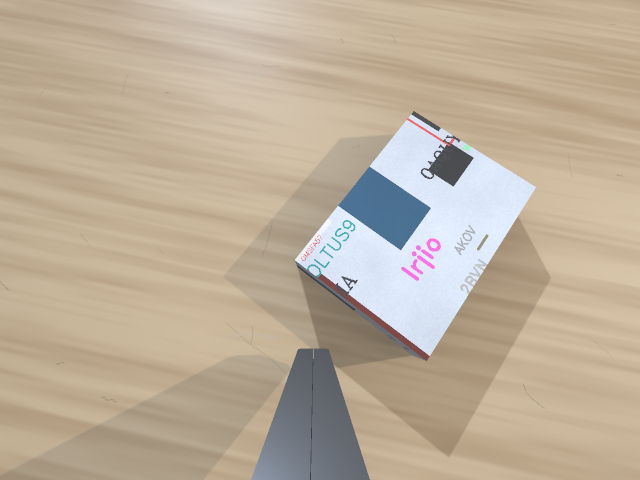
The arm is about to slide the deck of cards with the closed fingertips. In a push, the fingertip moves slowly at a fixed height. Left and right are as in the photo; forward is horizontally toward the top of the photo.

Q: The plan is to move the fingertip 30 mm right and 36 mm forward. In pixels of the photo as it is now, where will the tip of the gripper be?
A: [388, 260]

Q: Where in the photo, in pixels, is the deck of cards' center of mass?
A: [413, 228]

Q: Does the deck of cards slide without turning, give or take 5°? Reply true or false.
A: true
